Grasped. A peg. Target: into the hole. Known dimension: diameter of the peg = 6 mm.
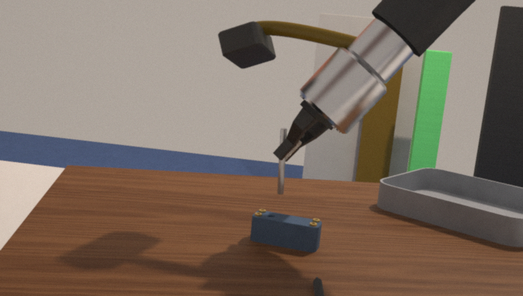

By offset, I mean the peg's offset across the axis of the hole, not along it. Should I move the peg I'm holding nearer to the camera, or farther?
I should move it nearer.
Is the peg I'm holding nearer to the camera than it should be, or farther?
It's farther than it should be.
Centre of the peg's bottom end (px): (280, 193)
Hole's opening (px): (270, 215)
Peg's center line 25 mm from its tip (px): (281, 167)
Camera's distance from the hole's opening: 57.1 cm
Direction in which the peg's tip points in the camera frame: [-0.04, 0.97, 0.22]
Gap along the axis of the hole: 19 mm
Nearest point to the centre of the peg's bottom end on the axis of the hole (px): (272, 196)
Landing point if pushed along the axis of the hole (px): (278, 213)
